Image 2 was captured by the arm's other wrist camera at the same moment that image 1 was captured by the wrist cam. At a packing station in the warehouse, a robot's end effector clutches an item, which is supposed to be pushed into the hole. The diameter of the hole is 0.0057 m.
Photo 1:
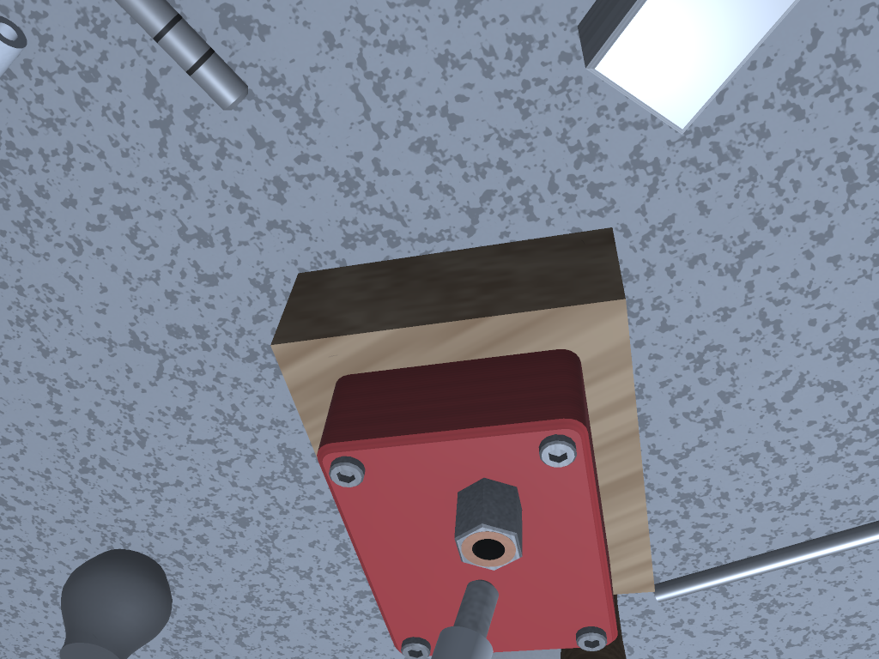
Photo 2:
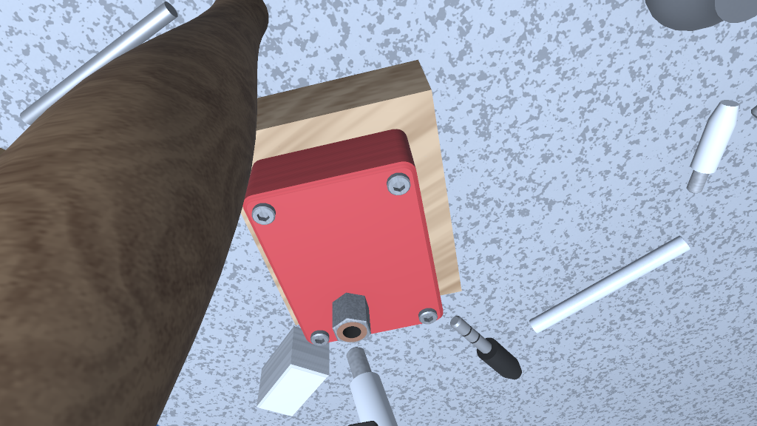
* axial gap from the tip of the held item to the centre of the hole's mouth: 7.6 mm
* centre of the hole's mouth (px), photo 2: (351, 332)
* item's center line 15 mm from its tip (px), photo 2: (369, 394)
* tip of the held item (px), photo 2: (354, 351)
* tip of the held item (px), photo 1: (483, 587)
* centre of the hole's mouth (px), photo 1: (488, 549)
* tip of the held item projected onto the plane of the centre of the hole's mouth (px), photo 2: (353, 331)

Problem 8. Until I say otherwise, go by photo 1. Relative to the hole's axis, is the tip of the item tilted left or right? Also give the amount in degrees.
13.2° right

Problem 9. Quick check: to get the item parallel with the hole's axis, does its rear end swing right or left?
right

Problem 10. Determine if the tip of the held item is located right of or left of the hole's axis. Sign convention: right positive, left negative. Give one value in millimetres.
-0.5

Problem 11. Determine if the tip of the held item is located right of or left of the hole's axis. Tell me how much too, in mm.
0.5 mm left
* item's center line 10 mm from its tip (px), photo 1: (467, 638)
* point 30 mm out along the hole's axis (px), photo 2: (355, 424)

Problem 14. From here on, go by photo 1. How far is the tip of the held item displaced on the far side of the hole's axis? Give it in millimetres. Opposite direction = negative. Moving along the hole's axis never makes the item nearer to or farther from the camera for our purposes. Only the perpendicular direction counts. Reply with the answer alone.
0.4
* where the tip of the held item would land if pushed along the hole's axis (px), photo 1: (485, 550)
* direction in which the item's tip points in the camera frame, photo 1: [0.30, -0.58, 0.76]
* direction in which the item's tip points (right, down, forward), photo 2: [-0.30, -0.55, 0.78]

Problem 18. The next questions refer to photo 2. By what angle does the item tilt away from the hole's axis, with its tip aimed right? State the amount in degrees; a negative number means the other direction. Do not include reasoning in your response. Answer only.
-13.1
